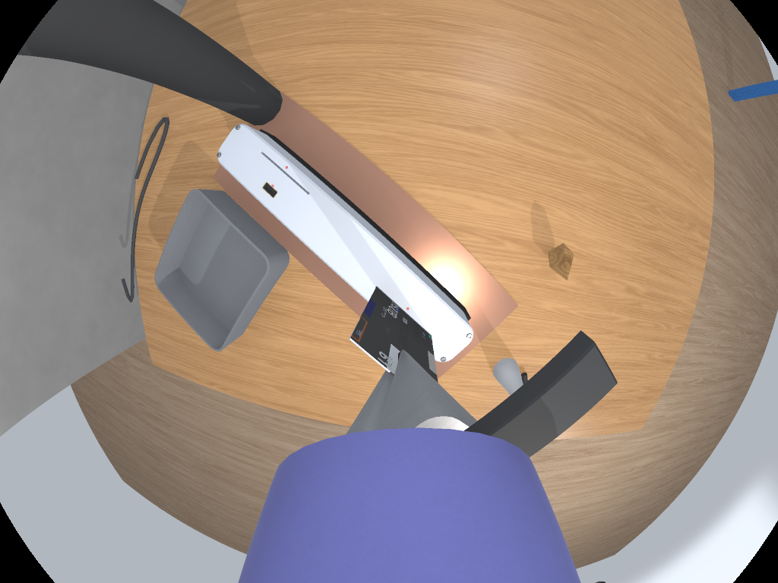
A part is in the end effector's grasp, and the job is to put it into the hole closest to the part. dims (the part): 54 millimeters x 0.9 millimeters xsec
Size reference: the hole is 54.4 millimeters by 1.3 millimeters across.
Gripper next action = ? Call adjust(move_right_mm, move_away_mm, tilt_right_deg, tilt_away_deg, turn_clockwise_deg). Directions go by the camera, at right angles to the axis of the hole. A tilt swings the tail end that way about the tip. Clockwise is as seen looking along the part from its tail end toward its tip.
adjust(-0.1, -0.1, 0, 0, 0)
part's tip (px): x=404, y=312
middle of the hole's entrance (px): x=404, y=312
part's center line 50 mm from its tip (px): x=401, y=342
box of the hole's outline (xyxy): [376, 286, 430, 336]
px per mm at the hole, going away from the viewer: 1.3
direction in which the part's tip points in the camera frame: [0.07, -0.27, 0.96]
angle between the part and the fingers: 5°
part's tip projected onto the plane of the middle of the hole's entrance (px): x=404, y=312
